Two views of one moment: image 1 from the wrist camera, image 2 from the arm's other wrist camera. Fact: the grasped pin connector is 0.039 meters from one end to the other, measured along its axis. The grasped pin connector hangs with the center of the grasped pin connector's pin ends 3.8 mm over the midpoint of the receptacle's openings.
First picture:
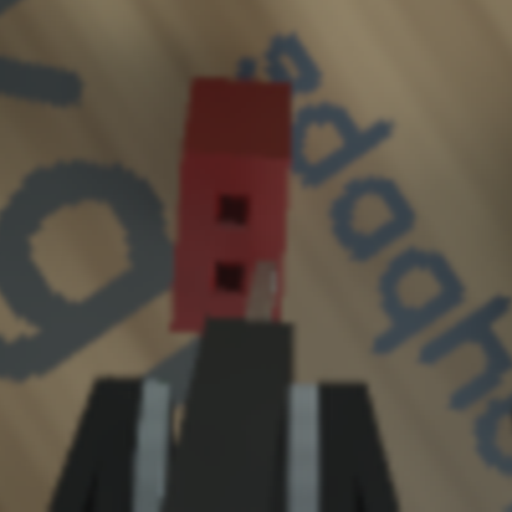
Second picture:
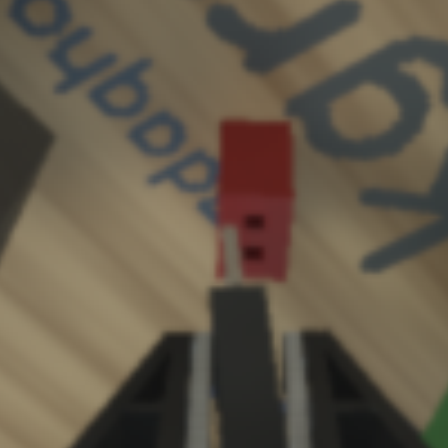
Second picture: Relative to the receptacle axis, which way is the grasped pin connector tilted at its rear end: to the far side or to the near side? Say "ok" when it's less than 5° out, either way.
ok
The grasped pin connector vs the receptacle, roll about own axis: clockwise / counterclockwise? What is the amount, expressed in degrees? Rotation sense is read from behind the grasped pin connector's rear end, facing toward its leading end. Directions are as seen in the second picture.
counterclockwise, 3°
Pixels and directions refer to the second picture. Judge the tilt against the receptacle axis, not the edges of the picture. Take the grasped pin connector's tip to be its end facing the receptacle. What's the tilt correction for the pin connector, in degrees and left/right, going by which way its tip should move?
5° right
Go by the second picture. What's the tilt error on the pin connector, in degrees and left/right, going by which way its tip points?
5° left
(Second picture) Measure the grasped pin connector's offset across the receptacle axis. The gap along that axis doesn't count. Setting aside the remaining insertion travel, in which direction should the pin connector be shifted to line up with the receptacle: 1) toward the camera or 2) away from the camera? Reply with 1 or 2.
2
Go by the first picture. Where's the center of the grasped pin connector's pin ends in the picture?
[266, 307]
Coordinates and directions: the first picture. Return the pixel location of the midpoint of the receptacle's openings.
[230, 245]
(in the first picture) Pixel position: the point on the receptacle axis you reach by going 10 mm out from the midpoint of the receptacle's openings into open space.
[225, 320]
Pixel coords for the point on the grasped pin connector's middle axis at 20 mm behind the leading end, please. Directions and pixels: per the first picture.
[234, 486]
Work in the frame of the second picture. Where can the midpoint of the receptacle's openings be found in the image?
[254, 239]
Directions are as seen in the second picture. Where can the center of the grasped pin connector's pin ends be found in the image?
[229, 246]
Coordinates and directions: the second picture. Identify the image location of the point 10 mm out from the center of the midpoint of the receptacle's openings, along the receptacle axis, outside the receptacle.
[254, 300]
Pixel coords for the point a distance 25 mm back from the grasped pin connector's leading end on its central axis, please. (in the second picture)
[248, 415]
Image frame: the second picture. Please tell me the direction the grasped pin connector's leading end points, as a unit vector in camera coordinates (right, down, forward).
[-0.10, -0.72, 0.68]
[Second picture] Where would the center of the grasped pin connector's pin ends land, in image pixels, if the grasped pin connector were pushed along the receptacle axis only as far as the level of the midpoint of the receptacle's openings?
[229, 224]
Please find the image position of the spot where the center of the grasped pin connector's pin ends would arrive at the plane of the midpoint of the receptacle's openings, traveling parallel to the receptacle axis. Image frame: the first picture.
[267, 278]
